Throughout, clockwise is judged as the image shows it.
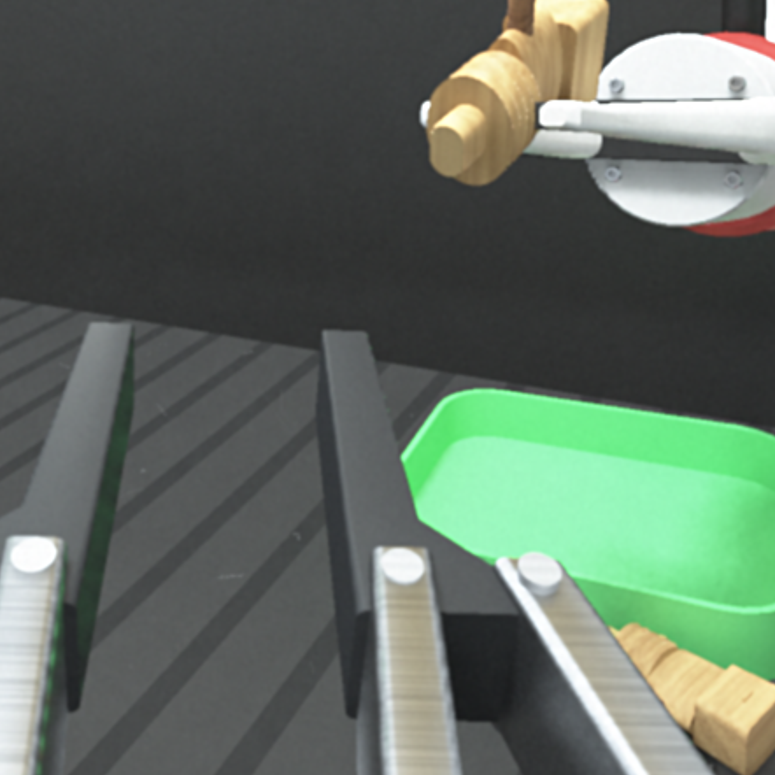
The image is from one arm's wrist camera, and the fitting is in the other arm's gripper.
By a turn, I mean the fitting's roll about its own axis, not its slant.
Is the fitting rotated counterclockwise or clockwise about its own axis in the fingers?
clockwise

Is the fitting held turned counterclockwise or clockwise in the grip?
clockwise
